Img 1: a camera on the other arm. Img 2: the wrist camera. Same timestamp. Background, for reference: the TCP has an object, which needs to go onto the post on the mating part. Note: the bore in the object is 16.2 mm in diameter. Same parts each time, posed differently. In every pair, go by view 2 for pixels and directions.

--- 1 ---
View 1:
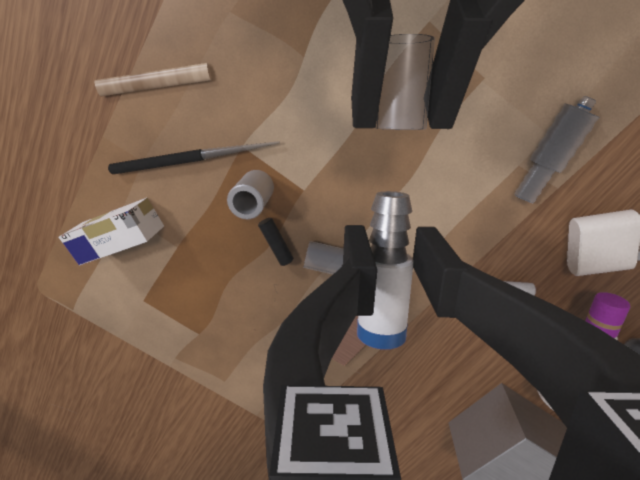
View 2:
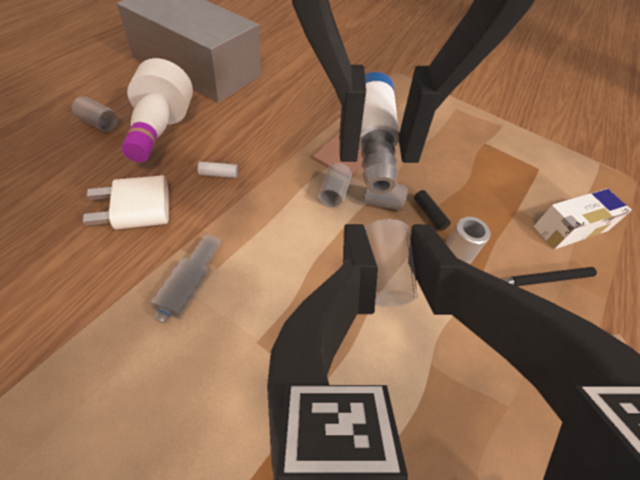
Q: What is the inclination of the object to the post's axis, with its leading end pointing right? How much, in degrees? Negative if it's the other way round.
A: -1
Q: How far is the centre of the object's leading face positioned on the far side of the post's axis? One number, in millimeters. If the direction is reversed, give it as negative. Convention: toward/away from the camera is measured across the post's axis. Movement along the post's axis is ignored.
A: -2.1
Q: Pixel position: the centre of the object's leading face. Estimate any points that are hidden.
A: (385, 231)
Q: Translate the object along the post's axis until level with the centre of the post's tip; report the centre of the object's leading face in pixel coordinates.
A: (381, 182)

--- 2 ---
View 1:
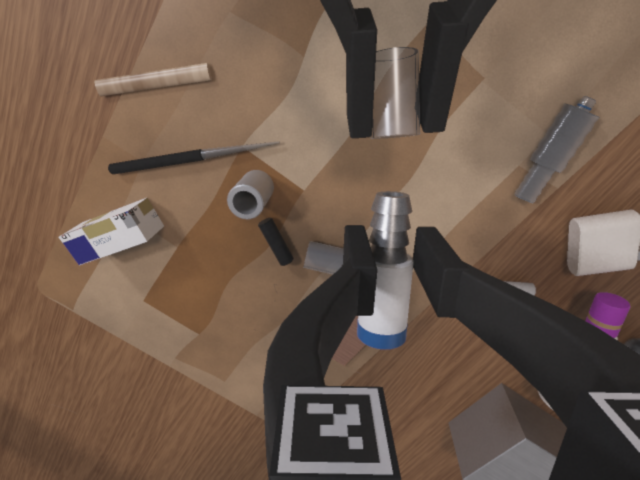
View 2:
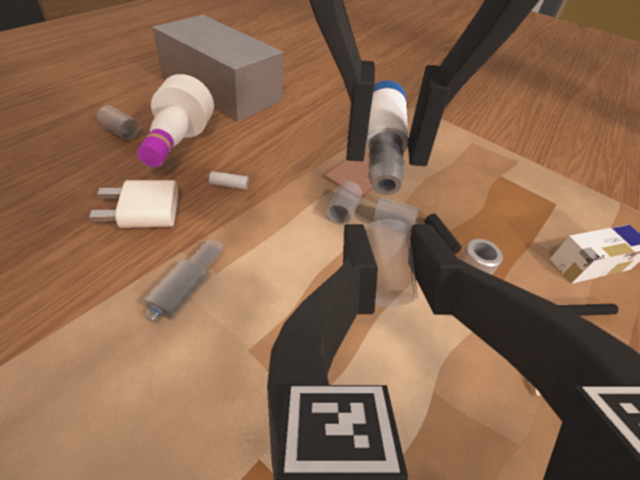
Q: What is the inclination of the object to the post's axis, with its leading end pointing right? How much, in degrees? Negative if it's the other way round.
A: -4
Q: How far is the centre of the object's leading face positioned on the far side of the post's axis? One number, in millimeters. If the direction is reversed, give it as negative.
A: 4.4
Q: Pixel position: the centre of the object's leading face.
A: (385, 231)
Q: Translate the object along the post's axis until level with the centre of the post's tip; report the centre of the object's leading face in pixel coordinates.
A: (385, 192)

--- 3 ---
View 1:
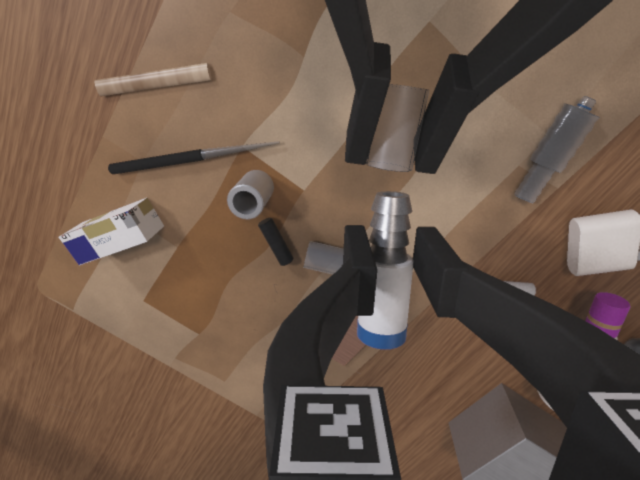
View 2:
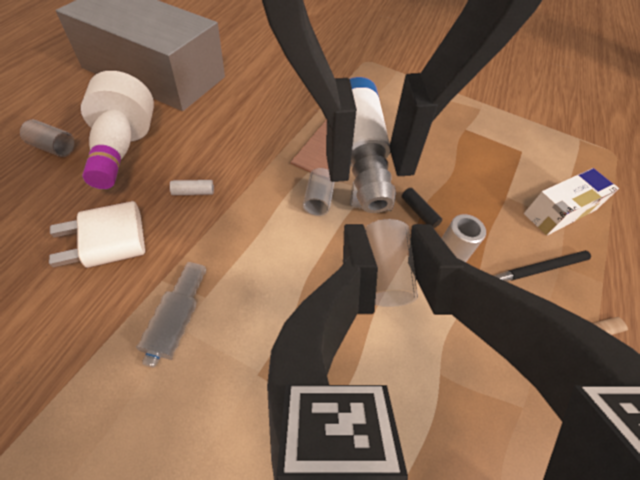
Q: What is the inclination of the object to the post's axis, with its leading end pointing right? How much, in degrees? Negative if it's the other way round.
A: 5
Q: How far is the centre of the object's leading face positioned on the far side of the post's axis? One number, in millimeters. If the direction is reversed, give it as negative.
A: 4.4
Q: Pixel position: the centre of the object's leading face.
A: (385, 231)
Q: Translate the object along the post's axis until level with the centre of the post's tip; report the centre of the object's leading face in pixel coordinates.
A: (381, 209)

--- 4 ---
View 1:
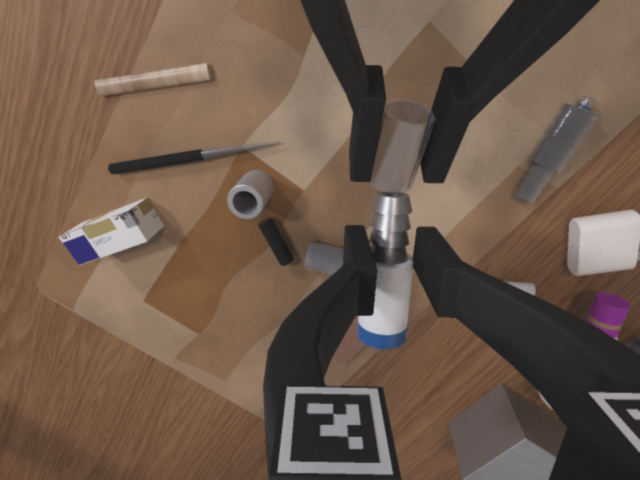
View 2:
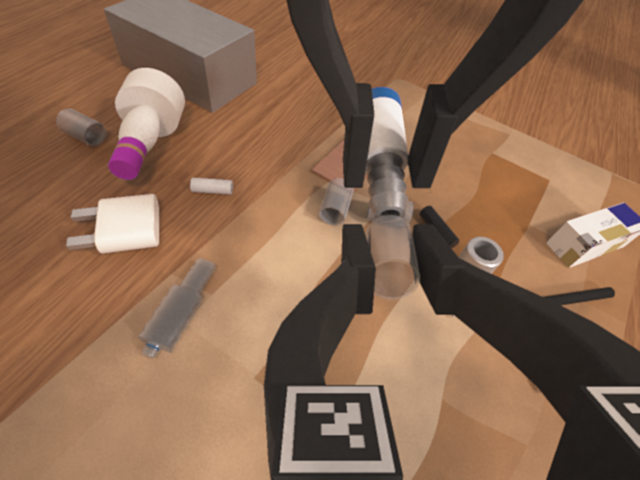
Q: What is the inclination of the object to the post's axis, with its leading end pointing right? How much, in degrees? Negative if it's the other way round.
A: 0
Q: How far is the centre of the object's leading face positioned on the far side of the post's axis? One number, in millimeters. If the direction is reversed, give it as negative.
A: 7.4
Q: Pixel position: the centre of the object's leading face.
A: (388, 234)
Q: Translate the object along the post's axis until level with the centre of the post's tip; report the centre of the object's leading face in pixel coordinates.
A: (387, 224)
